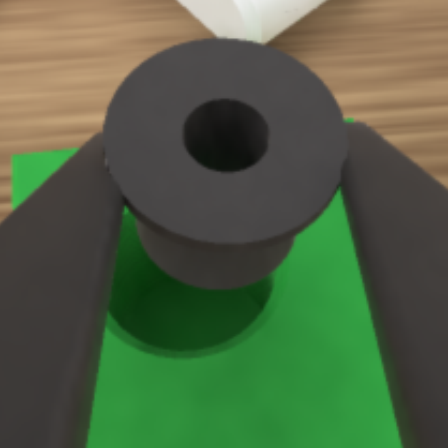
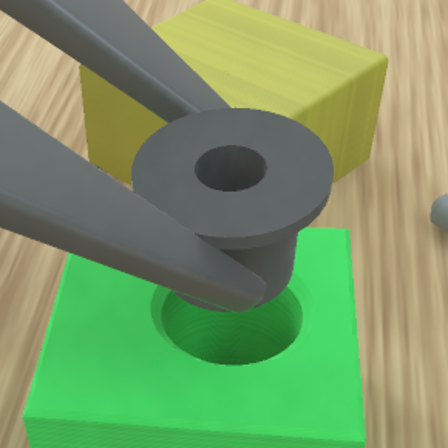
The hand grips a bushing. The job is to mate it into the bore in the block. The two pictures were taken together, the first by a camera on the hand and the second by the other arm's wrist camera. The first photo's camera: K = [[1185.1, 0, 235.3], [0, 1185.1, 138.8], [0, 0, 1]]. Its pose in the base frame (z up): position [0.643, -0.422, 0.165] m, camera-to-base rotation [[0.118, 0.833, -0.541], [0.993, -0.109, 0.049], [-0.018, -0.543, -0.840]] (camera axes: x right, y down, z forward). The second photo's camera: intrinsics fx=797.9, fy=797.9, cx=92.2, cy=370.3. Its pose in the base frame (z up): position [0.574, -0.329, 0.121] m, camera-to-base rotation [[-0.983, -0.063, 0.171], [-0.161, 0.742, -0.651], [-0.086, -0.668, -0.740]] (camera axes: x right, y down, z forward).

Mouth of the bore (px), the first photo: [185, 261]
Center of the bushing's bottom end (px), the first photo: [217, 215]
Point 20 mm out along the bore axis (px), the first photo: [176, 179]
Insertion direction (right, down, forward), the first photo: [0.02, 0.54, 0.84]
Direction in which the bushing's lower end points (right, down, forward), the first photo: [-0.07, 0.54, 0.84]
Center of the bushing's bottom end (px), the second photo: [226, 262]
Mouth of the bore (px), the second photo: [231, 305]
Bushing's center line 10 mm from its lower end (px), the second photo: [228, 210]
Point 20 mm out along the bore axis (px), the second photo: [237, 202]
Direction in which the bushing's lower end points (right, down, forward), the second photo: [0.11, 0.60, 0.79]
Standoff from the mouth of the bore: 12.5 mm
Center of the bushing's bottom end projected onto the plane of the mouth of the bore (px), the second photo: [223, 324]
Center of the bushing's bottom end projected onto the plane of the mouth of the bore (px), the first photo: [220, 264]

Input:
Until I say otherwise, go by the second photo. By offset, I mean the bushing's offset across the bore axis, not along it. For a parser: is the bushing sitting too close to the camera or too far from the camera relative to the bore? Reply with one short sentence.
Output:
It is too close to the camera.

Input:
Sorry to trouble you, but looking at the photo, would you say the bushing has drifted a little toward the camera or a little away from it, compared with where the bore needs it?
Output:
toward

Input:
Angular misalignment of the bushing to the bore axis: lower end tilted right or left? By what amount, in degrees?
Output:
0°

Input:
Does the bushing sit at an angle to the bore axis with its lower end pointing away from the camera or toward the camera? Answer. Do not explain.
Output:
Away

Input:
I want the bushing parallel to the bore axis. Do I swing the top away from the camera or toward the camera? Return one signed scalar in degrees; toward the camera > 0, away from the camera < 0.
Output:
-5

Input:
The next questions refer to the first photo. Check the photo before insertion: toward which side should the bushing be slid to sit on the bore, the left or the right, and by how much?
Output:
The left, 4.3 mm
